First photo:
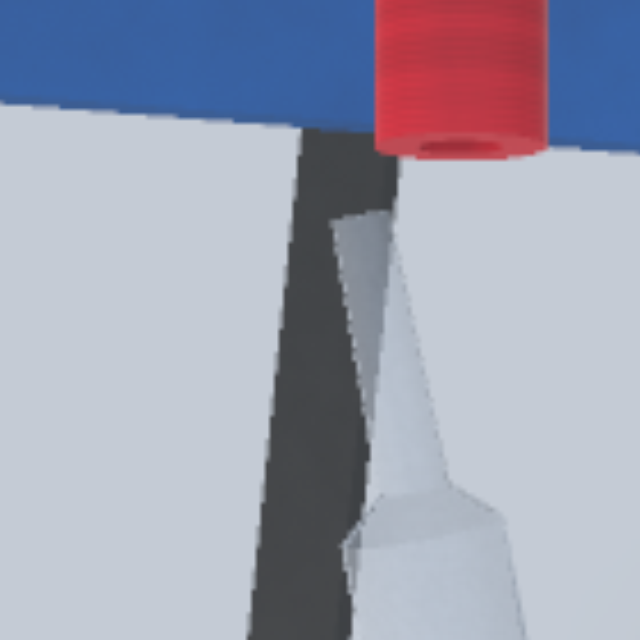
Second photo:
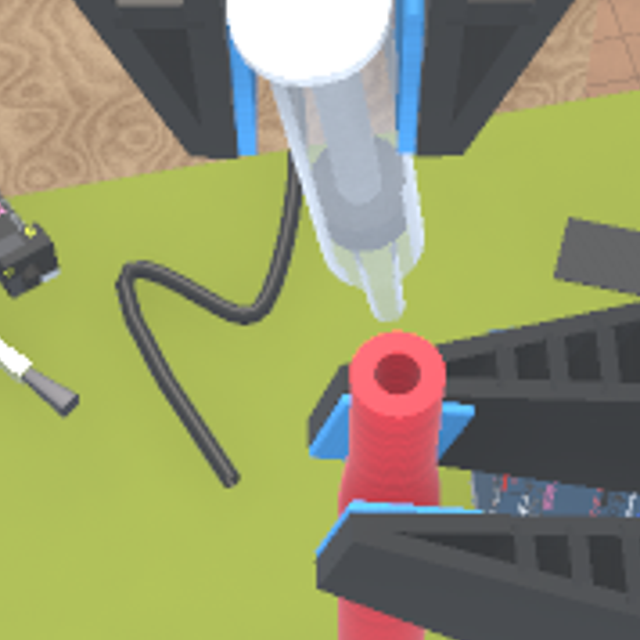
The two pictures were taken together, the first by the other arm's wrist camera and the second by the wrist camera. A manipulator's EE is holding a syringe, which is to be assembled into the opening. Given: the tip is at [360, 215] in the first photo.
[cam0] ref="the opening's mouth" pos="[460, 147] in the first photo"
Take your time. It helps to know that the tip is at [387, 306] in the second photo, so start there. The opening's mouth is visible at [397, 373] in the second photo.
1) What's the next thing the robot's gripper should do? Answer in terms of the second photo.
Swing the syringe's rear end 5.3° right and 11.8° away from the camera, pivoting on its tip. Move the syringe 1.7 mm right and 6.9 mm towards the camera. Then slide it straight in.
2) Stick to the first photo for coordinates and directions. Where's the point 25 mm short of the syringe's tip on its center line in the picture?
[428, 563]
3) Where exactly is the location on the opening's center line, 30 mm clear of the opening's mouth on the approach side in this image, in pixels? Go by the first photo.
[460, 578]
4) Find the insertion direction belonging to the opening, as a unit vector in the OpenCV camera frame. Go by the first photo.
[0.00, -1.00, 0.02]
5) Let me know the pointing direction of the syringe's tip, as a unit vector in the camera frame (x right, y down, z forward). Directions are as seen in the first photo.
[-0.19, -0.98, -0.10]
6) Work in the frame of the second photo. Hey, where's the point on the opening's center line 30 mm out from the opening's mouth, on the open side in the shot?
[406, 241]
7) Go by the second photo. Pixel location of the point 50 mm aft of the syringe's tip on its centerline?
[348, 135]
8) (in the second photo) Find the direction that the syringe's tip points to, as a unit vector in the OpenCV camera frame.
[0.11, 0.13, 0.99]
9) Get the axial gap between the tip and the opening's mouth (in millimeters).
4.6 mm
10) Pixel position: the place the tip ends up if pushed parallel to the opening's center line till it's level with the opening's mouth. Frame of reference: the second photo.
[386, 325]
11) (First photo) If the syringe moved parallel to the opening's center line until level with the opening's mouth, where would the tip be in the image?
[360, 149]
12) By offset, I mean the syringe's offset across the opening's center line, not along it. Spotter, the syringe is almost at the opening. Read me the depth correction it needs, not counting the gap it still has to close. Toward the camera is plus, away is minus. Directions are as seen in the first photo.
+1.0 mm
